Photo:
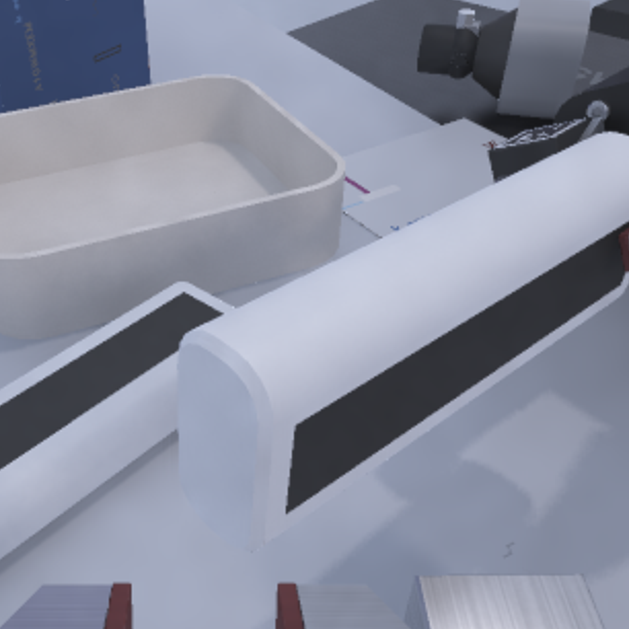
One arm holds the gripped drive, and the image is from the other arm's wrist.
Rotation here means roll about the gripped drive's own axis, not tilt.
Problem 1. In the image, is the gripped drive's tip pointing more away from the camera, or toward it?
Toward

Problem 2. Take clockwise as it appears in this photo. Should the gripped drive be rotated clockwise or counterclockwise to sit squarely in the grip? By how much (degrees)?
28° counterclockwise
